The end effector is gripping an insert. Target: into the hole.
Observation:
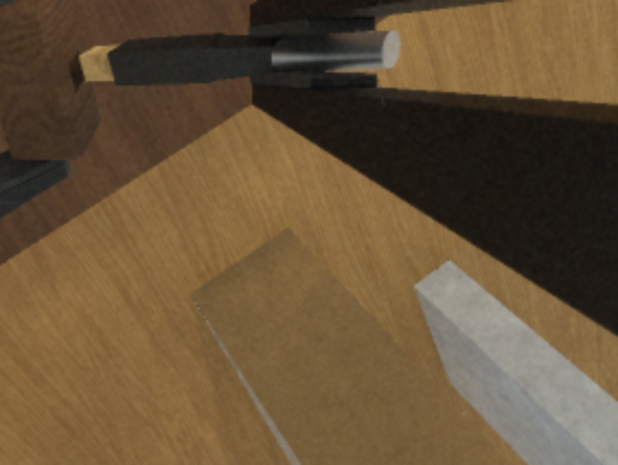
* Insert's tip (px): [90, 63]
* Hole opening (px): [77, 72]
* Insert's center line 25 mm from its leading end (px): [192, 58]
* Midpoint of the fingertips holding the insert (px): [277, 54]
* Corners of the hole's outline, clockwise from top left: [78, 50], [85, 76], [75, 93], [69, 67]
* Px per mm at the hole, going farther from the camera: 1.8
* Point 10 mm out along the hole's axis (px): [123, 71]
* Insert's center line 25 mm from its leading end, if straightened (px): [208, 61]
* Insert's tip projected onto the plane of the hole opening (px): [75, 64]
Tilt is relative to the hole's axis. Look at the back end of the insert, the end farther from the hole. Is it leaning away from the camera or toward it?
Toward it
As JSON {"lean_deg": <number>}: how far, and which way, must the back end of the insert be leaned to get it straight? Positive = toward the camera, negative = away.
{"lean_deg": -20}
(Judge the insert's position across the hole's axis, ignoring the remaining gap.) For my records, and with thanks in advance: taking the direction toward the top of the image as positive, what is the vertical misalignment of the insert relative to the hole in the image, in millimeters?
+2 mm
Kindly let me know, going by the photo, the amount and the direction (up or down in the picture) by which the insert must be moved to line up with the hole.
Down, 2 mm
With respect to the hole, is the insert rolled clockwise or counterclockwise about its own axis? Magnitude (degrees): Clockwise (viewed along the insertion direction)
Hard to tell from this view: probably between 21 deg clockwise and 16 deg counterclockwise. A closer look or another angle would help.
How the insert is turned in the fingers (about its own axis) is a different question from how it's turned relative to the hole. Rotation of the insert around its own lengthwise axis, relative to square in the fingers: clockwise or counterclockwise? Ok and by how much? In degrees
Unclear from this view: probably between 12 deg counterclockwise and 49 deg counterclockwise. I'd look again from closer, or from another side.
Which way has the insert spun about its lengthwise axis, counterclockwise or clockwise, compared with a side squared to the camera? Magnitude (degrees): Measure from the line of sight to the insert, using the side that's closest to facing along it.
Unclear from this view: probably between 2 deg clockwise and 35 deg counterclockwise. I'd look again from closer, or from another side.
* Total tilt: 20 deg
